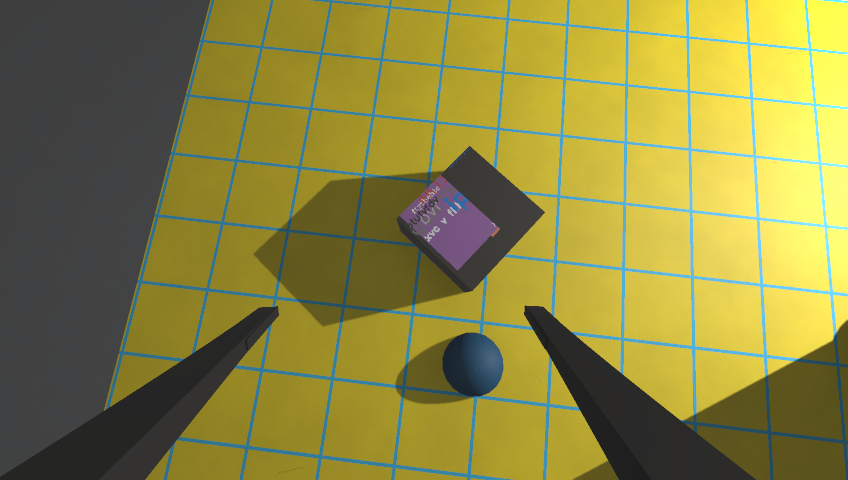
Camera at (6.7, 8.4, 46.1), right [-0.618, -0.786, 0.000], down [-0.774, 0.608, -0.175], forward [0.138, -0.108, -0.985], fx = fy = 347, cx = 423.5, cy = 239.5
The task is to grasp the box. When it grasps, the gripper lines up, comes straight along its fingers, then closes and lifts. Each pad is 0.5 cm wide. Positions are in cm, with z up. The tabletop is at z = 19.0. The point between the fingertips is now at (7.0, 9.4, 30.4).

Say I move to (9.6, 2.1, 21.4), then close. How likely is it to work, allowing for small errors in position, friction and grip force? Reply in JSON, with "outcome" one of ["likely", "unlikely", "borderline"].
{"outcome": "likely"}

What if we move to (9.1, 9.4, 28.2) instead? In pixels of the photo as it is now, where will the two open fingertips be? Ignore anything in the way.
(273, 277) and (485, 276)

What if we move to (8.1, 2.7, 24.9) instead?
(394, 228) and (568, 228)

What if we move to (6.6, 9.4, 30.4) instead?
(284, 319) and (531, 318)

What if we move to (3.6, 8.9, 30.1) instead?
(333, 366) and (580, 365)
